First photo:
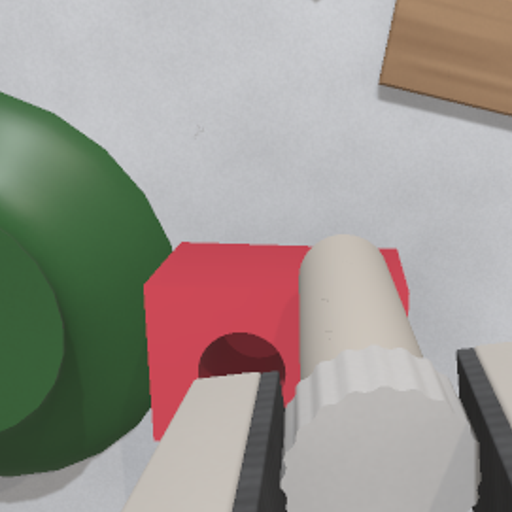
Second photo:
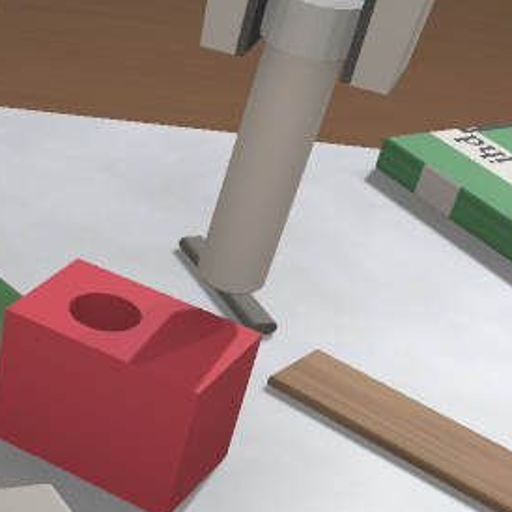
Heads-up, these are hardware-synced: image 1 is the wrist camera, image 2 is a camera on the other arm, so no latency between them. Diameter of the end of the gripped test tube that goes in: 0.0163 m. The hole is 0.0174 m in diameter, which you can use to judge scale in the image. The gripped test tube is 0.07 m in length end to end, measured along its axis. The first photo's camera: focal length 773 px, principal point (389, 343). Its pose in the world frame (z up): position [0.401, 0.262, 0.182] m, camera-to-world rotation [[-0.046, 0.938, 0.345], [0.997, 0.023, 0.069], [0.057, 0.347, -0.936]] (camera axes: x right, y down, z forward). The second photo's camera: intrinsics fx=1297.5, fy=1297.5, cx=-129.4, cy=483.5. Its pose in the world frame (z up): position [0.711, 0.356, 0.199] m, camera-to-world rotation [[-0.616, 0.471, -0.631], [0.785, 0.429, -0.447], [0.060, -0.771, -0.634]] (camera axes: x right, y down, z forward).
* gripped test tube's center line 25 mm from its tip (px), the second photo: (260, 184)
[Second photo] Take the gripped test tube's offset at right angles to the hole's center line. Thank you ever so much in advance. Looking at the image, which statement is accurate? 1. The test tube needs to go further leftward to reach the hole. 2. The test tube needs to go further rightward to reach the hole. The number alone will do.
1
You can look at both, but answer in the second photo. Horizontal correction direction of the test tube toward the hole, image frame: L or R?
L
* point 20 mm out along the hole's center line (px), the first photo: (228, 416)
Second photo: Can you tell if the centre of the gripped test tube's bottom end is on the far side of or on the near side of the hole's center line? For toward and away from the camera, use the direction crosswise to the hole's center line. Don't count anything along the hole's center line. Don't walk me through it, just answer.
far side
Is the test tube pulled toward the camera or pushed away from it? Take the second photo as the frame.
pushed
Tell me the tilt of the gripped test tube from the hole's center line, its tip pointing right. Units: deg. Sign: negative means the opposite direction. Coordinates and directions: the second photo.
-3
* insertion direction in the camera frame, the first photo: [-0.06, -0.35, 0.94]
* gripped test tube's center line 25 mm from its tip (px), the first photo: (352, 323)
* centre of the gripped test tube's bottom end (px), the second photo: (229, 277)
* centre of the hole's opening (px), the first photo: (242, 373)
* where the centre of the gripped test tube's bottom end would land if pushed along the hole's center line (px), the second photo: (222, 305)
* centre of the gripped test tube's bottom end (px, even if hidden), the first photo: (343, 276)
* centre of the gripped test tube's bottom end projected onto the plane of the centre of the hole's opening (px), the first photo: (343, 265)
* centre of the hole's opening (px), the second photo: (105, 311)
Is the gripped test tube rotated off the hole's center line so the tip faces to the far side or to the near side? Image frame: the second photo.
far side
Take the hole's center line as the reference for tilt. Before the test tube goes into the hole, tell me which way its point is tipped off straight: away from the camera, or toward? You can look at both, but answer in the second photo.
Away
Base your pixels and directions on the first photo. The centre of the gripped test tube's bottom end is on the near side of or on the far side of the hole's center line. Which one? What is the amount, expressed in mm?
26 mm to the near side
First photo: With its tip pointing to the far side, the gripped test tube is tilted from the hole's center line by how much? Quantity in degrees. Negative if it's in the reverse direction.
-1
